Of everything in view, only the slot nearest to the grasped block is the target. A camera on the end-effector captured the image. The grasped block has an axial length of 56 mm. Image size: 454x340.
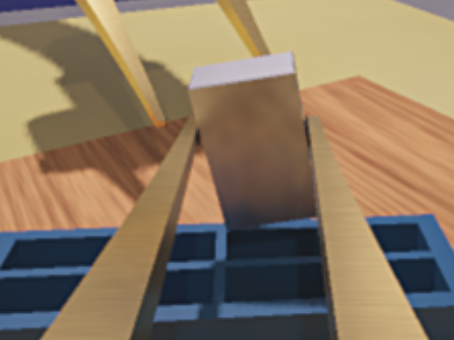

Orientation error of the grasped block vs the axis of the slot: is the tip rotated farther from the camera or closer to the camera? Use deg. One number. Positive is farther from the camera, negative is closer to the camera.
+5

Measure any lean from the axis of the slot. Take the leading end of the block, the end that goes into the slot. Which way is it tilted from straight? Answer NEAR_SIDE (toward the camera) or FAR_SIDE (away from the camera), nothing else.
FAR_SIDE

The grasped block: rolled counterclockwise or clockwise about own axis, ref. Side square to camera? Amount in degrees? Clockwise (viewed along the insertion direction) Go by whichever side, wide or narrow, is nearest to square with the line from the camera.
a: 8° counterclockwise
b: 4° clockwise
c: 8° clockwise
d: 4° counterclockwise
c

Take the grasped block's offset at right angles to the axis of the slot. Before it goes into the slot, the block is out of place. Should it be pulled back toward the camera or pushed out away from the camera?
Pulled back

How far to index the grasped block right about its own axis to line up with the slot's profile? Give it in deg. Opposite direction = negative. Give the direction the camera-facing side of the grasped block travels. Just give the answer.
+4

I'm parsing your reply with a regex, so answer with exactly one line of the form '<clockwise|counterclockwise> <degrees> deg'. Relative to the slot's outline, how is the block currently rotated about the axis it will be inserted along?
clockwise 4 deg
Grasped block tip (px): [273, 210]
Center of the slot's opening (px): [273, 242]
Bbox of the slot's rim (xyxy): [225, 226, 324, 260]
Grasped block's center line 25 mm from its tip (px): [260, 152]
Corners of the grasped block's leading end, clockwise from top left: [230, 203], [315, 191], [318, 217], [228, 230]
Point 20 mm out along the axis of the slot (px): [273, 194]
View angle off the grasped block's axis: 52°
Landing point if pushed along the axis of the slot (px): [273, 233]
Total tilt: 11°
